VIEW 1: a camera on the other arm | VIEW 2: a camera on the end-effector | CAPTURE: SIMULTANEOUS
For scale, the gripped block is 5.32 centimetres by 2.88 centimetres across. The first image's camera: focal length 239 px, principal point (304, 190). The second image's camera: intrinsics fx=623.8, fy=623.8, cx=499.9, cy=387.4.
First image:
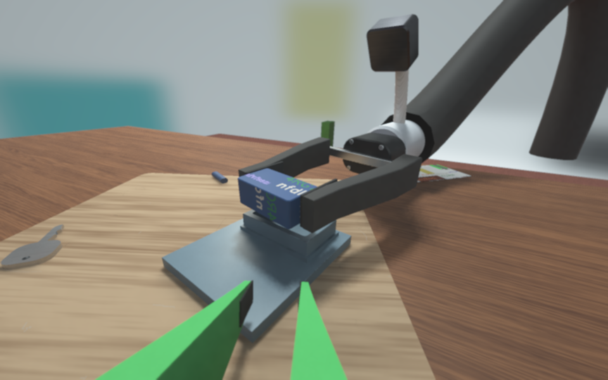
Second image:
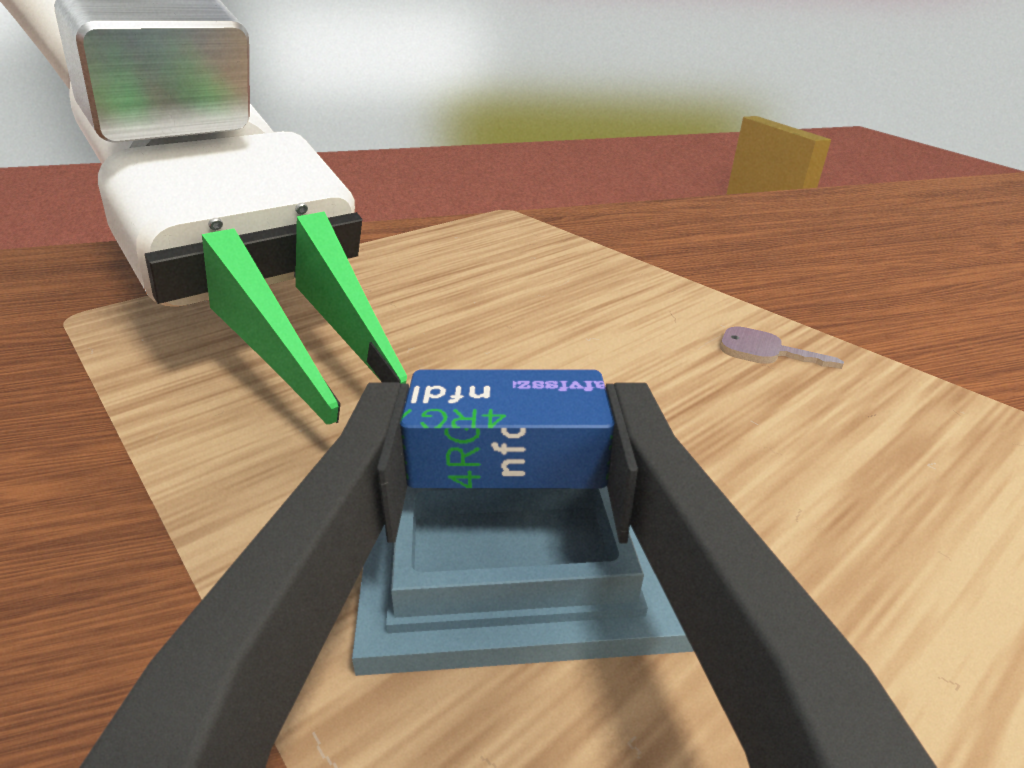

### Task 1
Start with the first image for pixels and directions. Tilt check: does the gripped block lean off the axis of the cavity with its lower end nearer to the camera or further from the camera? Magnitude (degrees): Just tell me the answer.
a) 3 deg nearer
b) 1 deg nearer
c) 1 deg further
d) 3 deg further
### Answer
d

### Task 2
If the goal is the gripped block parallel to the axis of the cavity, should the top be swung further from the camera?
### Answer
Yes

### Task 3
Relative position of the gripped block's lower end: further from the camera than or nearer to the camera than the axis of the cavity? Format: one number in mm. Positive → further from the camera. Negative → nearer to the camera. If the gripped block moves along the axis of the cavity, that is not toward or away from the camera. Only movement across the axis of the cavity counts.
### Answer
-10.3

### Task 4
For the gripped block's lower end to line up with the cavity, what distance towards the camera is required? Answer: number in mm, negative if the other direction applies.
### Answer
-10.3

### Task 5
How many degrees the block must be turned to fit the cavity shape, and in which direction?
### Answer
6° counterclockwise

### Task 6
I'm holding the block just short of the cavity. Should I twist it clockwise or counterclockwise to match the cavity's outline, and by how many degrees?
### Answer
Counterclockwise, 6 degrees.

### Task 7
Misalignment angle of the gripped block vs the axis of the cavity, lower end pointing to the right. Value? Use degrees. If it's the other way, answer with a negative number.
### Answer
+1
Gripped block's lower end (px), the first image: (277, 207)
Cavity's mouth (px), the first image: (288, 216)
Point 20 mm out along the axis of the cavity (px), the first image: (289, 193)
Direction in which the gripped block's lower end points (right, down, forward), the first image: [-0.01, 0.91, 0.42]
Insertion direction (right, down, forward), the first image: [-0.03, 0.93, 0.38]
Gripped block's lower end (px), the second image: (507, 456)
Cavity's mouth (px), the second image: (511, 524)
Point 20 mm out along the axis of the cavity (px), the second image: (513, 468)
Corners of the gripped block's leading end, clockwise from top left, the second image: (420, 427), (594, 427), (606, 488), (407, 488)
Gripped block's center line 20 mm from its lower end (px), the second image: (507, 395)
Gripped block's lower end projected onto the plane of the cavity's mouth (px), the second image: (506, 490)
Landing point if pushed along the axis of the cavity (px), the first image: (277, 223)

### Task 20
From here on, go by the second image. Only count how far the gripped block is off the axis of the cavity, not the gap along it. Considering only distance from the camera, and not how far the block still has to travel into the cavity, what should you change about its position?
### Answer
Move it closer to the camera

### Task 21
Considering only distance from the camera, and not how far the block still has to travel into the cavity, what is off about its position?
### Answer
It is too far from the camera

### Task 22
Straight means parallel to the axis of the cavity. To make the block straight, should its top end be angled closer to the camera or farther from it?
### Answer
It should be angled closer to the camera.

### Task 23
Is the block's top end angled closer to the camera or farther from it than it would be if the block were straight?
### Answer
It's angled farther from the camera.
